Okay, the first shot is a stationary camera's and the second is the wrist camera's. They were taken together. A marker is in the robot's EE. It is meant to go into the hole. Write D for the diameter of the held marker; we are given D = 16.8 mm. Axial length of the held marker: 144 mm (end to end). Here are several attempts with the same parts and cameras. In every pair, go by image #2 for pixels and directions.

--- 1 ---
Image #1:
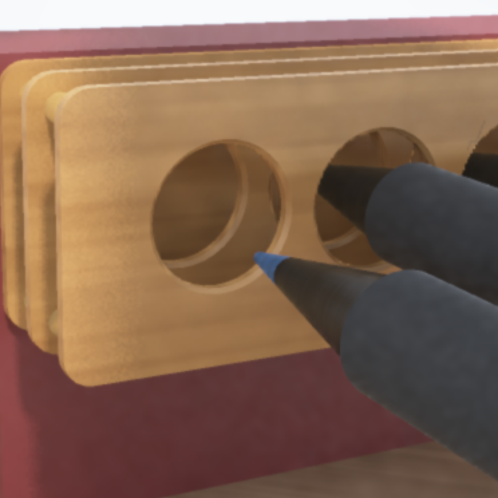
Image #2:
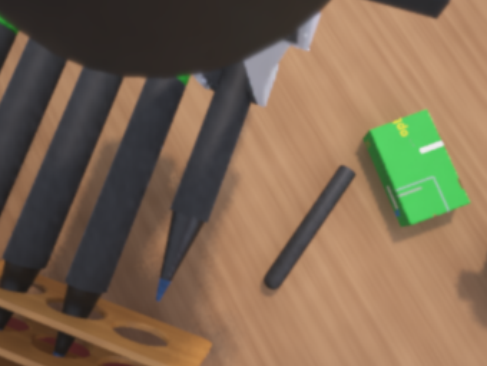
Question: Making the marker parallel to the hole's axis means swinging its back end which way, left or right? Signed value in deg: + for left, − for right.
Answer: 0
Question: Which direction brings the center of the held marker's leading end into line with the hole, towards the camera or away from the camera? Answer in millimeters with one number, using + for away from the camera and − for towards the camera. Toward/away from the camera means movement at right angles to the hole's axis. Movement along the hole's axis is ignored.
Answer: -2.5
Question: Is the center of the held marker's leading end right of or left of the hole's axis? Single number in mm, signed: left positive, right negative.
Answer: -1.3
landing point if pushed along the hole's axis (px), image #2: (145, 332)
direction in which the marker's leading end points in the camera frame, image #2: [-0.33, 0.94, -0.11]
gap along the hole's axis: 13.1 mm

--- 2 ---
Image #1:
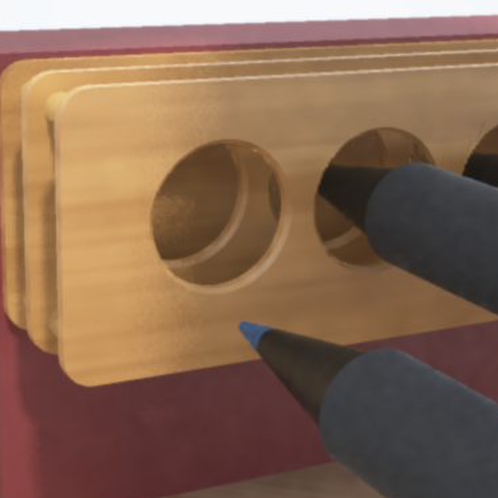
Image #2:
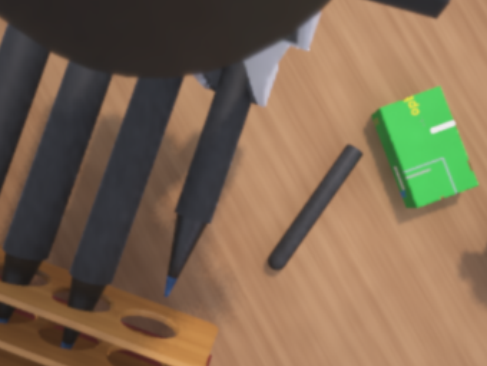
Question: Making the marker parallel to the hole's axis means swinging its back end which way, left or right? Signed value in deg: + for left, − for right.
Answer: -1
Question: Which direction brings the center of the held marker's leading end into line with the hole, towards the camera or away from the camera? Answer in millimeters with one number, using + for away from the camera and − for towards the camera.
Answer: -15.2
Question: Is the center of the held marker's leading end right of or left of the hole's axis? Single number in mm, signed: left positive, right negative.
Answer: -2.6
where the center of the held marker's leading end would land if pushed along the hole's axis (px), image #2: (160, 312)
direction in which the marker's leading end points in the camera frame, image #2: [-0.32, 0.95, 0.00]
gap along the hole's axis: 7.3 mm

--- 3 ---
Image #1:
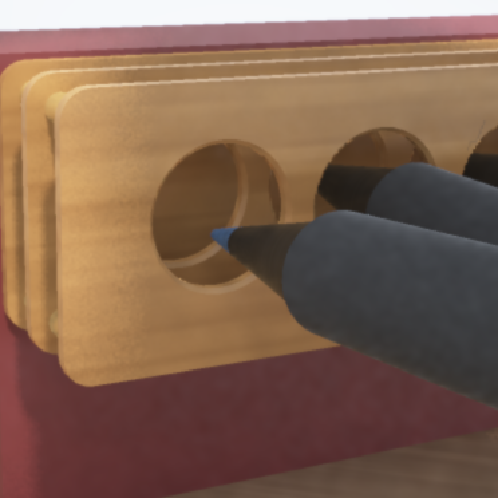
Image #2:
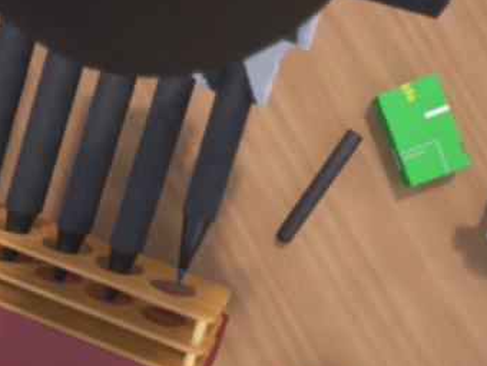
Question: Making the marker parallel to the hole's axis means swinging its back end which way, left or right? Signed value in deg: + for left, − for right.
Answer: -1
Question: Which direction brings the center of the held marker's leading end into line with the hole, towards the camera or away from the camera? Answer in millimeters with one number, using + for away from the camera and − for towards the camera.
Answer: -2.1
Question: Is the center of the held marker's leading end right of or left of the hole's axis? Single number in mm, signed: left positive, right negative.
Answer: -1.8
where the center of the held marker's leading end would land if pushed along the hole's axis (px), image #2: (177, 284)
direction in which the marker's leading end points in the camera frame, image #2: [-0.31, 0.93, 0.19]
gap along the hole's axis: 0.2 mm
